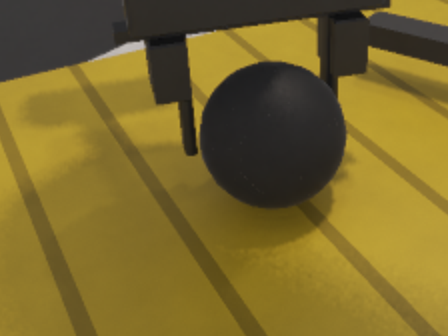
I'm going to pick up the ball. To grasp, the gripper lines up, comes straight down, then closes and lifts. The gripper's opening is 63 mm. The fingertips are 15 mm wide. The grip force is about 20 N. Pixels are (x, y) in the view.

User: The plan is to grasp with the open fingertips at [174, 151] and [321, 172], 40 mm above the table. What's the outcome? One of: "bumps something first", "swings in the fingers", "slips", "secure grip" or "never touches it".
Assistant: slips
